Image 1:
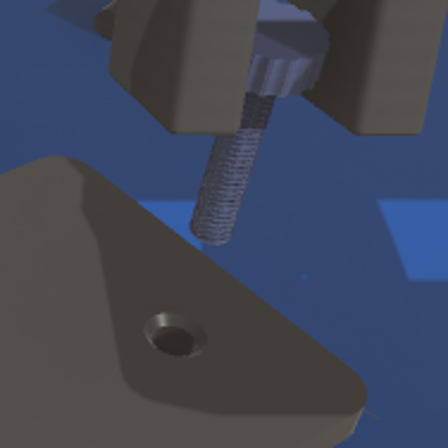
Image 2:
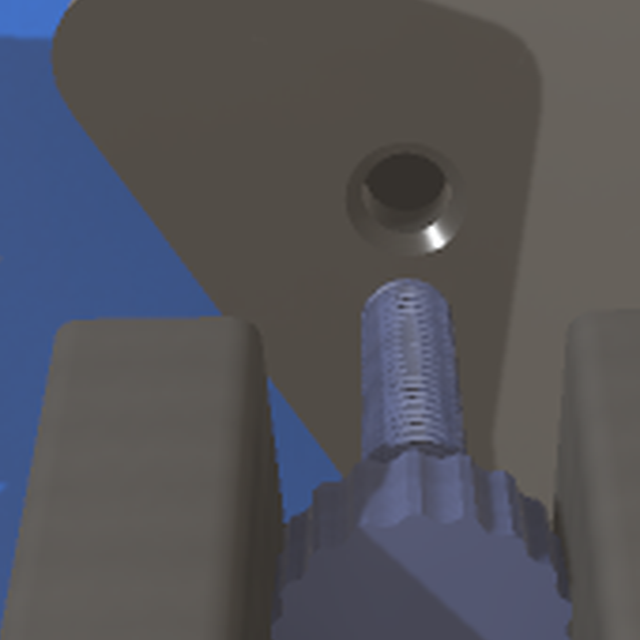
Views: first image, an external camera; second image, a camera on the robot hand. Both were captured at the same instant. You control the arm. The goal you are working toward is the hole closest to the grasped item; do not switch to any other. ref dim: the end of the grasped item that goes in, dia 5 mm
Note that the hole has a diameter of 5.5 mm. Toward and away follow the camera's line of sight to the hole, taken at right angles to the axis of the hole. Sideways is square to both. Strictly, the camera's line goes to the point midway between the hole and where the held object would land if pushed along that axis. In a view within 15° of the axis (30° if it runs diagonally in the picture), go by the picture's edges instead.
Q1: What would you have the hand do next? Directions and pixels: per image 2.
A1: It's lined up and straight, so slide it straight in.
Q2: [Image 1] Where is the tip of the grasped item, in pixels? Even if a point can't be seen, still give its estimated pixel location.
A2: (209, 232)
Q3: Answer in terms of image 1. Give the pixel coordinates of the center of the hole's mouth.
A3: (175, 334)
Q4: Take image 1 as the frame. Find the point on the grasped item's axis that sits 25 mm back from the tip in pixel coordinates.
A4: (264, 53)
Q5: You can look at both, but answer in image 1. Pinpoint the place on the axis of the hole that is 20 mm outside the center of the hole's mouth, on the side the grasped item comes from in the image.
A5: (215, 208)
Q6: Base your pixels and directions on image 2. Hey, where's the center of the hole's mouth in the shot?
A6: (406, 200)
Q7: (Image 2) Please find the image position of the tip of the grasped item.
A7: (407, 318)
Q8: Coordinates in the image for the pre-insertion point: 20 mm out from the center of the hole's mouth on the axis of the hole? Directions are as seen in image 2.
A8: (412, 348)
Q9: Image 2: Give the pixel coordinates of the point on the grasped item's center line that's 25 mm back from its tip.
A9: (421, 594)
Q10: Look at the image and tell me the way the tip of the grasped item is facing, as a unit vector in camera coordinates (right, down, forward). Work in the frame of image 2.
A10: [-0.11, -0.50, 0.86]
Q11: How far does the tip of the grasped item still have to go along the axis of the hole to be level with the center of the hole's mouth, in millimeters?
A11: 17 mm
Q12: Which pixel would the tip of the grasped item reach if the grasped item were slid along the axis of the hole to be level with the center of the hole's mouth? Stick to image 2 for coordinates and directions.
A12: (403, 200)
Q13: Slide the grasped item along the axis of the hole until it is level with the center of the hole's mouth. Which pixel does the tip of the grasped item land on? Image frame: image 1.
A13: (177, 334)
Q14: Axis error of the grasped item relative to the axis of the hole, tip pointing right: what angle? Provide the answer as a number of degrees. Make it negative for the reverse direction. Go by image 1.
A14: 0
